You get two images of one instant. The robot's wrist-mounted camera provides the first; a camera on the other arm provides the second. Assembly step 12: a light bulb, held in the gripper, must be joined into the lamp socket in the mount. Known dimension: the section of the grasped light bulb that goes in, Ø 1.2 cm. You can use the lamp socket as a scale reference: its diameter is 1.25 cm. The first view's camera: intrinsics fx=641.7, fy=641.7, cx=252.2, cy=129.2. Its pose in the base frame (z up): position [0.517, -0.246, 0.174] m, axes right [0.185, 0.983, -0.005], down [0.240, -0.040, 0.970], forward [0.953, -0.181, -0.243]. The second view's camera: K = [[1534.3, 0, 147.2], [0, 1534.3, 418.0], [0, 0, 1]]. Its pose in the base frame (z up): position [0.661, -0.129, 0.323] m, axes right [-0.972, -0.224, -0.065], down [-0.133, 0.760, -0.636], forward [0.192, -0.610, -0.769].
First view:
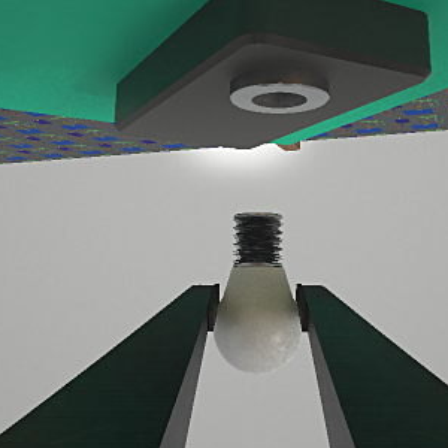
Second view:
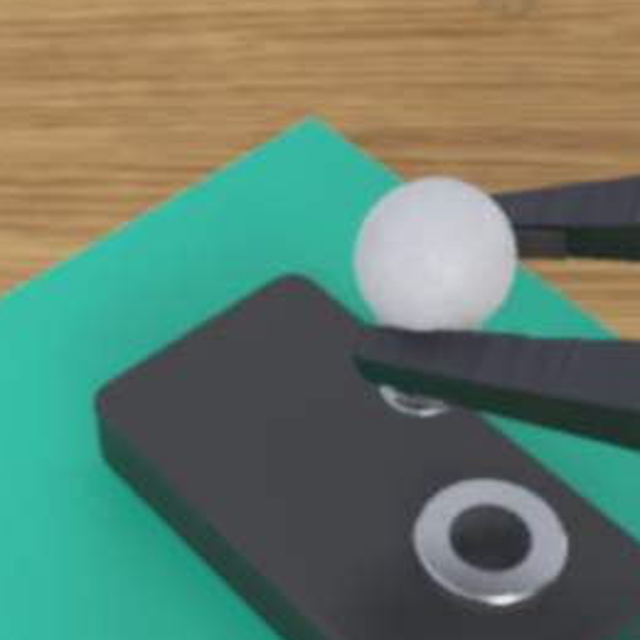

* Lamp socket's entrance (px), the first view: (279, 100)
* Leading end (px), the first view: (258, 215)
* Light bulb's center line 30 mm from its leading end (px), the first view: (257, 350)
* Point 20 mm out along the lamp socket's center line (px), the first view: (279, 189)
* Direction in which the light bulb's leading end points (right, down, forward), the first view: [0.01, -0.97, 0.24]
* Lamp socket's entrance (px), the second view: (490, 537)
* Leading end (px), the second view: (420, 385)
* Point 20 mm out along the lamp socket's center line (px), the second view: (505, 453)
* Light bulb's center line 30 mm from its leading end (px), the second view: (437, 229)
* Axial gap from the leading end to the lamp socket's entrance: 24 mm
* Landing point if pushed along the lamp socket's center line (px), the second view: (409, 487)
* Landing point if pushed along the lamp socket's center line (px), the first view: (258, 116)
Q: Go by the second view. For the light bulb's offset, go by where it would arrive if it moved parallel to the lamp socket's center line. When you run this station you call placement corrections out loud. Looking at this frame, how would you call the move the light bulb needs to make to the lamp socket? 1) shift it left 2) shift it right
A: 2
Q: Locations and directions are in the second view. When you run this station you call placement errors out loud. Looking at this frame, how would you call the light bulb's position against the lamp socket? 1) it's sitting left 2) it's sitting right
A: 1
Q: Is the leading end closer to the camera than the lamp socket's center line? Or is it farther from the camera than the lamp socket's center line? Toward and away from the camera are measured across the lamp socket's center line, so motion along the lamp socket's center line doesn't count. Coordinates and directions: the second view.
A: Farther
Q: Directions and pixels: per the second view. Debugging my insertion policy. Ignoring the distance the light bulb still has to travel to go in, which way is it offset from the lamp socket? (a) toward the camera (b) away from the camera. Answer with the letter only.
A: b
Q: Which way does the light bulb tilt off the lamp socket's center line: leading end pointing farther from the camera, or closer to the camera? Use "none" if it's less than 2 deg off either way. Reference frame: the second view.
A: none
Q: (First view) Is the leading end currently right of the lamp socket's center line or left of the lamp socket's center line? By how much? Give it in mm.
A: Left, 5 mm
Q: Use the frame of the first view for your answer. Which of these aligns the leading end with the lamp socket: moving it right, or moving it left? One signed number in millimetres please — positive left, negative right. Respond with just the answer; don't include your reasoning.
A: -5
